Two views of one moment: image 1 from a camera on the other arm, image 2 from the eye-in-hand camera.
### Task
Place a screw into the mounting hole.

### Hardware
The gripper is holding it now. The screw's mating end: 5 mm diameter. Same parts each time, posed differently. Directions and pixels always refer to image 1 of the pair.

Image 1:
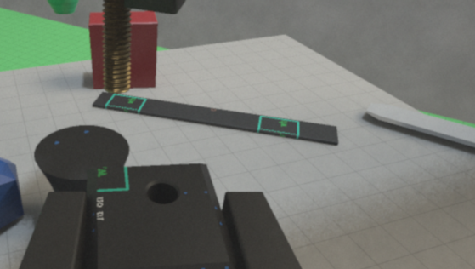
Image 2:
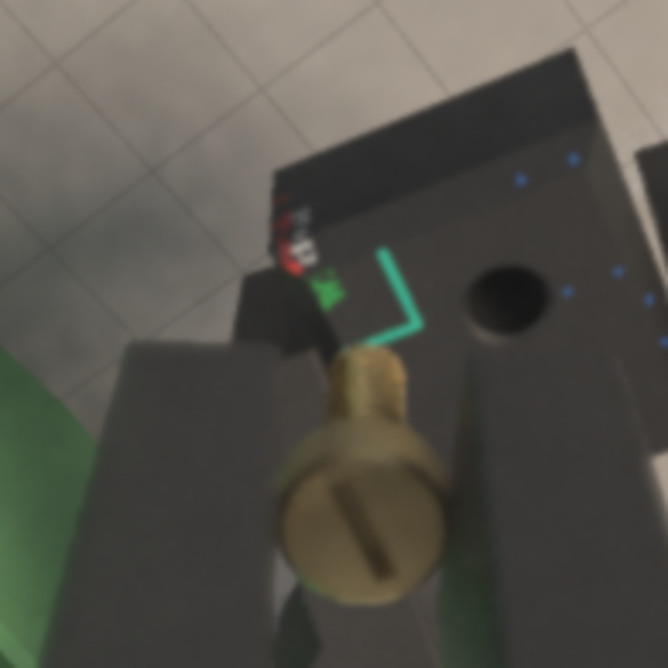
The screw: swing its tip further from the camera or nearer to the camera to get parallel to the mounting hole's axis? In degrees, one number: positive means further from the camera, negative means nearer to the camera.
+9
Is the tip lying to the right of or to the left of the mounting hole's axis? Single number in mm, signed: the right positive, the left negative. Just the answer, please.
-9.1
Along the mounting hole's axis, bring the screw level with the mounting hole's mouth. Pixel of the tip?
[119, 164]

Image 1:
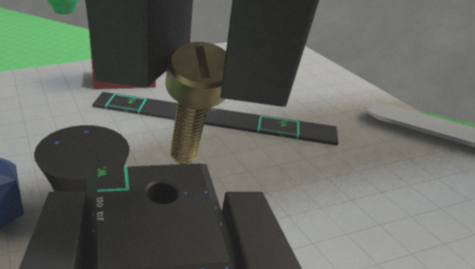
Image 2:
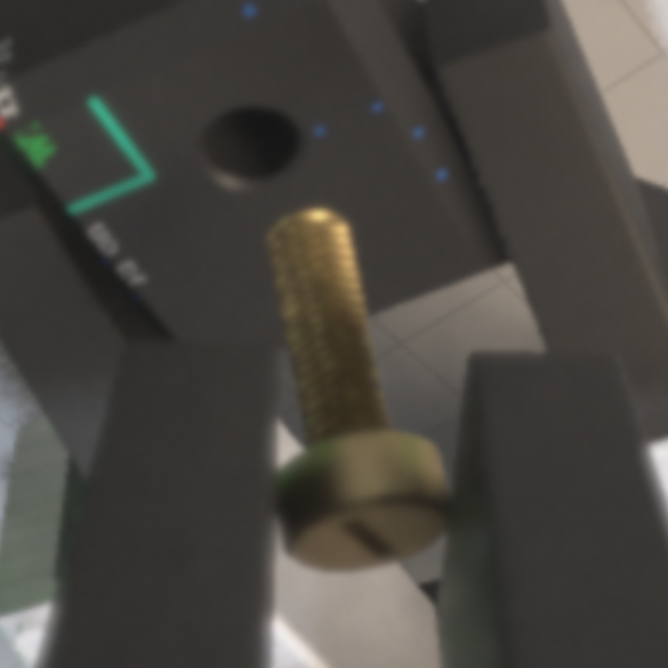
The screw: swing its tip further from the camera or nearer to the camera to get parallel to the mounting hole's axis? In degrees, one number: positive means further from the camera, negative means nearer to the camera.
-14
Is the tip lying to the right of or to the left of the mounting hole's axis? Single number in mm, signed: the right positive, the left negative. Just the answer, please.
+3.2
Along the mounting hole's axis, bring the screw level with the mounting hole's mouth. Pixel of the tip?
[178, 191]

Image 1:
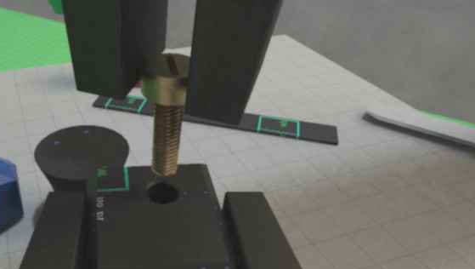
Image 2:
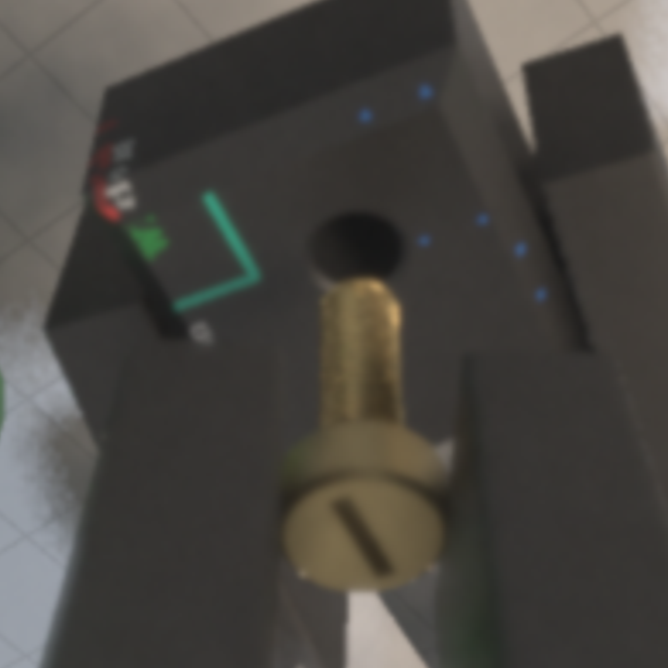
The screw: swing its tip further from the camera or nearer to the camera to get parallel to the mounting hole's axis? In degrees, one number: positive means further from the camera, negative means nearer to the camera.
0
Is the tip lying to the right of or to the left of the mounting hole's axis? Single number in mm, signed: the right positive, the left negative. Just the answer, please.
0.0
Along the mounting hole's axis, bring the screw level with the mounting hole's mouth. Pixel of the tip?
[162, 191]

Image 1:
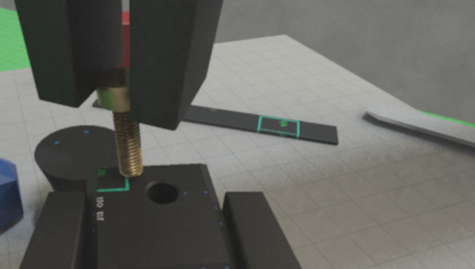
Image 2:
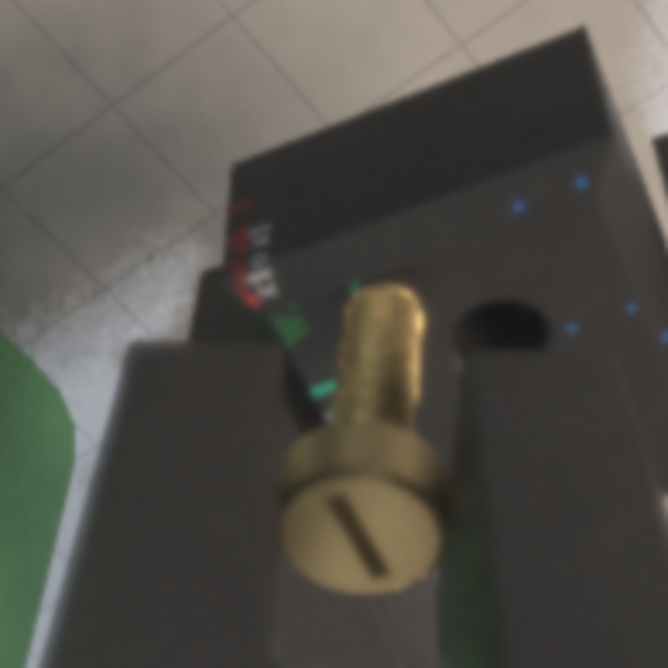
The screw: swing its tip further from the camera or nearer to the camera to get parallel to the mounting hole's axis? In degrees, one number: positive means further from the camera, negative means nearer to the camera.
+3
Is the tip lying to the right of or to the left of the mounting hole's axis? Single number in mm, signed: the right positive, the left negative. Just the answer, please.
-6.5
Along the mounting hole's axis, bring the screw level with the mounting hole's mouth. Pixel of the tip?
[131, 173]

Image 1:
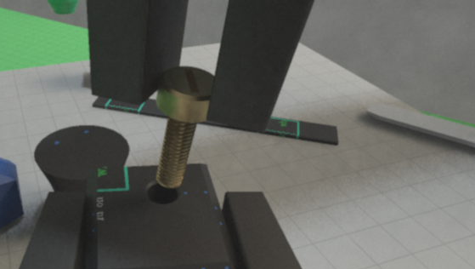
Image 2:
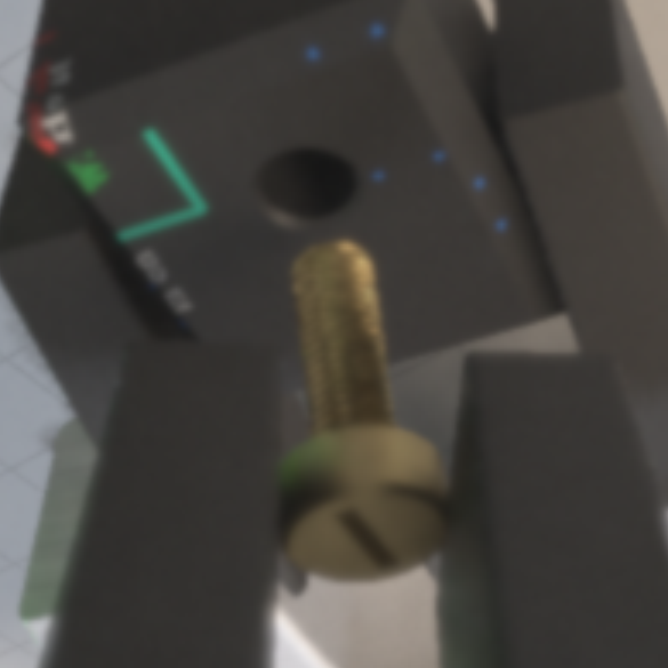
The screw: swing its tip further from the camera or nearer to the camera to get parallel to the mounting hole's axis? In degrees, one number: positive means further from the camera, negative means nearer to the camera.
-2
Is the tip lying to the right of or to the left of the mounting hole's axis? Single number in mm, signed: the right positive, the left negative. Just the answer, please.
+1.1
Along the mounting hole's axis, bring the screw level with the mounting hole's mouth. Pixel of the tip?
[167, 199]

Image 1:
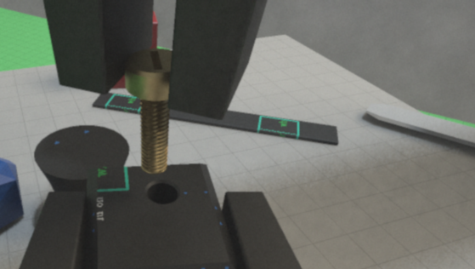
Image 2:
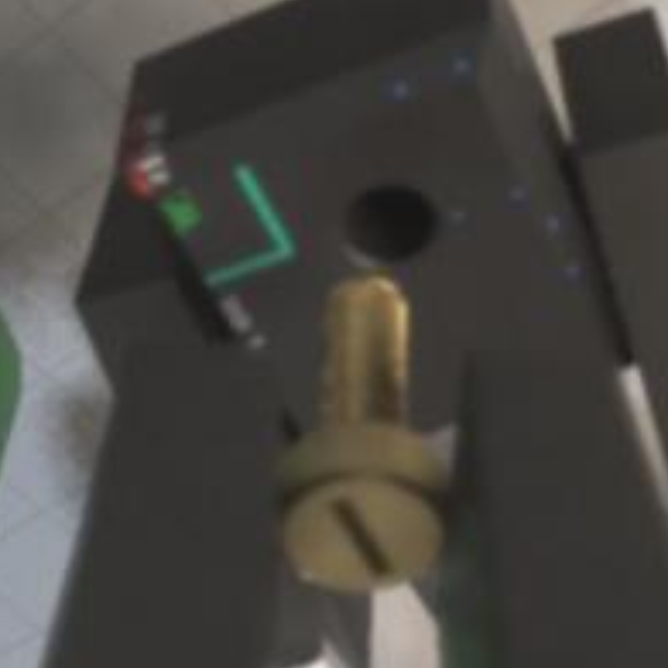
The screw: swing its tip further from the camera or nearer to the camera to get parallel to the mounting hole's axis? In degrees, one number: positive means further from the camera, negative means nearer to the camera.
+1
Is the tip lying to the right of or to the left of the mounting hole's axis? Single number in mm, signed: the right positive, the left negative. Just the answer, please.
-1.9
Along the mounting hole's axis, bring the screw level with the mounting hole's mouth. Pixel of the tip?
[152, 193]
